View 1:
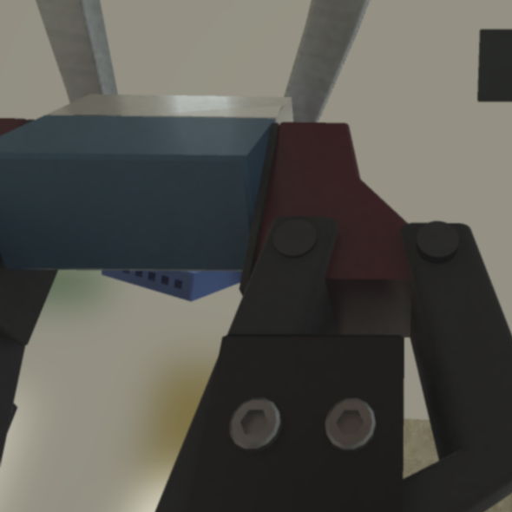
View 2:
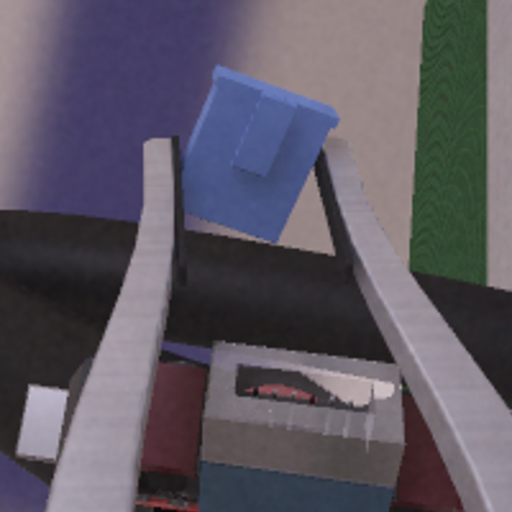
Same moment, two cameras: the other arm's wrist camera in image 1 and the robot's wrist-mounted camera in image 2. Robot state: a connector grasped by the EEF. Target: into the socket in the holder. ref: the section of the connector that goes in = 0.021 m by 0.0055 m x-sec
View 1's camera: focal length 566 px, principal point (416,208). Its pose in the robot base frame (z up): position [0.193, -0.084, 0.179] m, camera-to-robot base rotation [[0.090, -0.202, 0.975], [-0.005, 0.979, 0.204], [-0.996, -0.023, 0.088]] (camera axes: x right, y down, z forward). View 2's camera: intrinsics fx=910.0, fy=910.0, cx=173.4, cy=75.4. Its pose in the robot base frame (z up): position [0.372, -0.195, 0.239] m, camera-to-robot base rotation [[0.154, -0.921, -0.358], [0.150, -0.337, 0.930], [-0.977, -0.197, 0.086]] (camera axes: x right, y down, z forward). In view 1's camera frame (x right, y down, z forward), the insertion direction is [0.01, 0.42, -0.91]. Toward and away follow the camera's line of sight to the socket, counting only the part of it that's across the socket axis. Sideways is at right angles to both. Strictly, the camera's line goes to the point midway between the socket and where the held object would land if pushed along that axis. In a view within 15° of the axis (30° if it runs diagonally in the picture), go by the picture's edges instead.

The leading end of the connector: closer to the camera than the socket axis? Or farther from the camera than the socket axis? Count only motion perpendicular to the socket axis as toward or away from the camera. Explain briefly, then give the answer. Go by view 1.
View 1: leading end at (145,274), socket at (198,141)
View 2: leading end at (221,219), socket at (304,388)
Let g be the gap along the axis, d the offset away from view 1's camera, and s the offset to the right in view 1
s ≈ 7.9 mm
In view 1 it looks -24.9 mm out along the axis: 0.45 g - 0.89 d + 0.08 s = -24.9
In view 2 it looks 25.8 mm out along the axis: 0.62 g + 0.52 d + 0.59 s = 25.8
Solving: g = 7.0 mm, d = 32.3 mm
Answer: Farther

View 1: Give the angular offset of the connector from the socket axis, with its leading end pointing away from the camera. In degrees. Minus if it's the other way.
-1

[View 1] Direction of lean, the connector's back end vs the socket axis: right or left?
Right

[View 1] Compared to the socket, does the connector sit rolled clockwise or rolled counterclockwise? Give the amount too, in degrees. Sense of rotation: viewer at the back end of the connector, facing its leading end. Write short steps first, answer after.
Across its leading end, its midline runs from (143,288) to (146,260)
Matched to the socket, that would run from (145,288) to (145,260)
So it's rolled about 7° counterclockwise
Answer: 7° counterclockwise

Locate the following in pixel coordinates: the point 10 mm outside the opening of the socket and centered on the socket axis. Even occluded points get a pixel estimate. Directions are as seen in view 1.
(218,123)

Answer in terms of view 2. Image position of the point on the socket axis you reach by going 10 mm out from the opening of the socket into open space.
(310,345)

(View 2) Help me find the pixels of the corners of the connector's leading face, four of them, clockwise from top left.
(166,194), (272,230), (276,244), (167,207)

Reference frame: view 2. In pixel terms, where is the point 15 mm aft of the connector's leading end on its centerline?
(252,147)

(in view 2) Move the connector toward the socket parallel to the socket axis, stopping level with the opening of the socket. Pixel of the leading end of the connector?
(219,247)

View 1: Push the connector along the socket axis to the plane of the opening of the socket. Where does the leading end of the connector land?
(128,295)
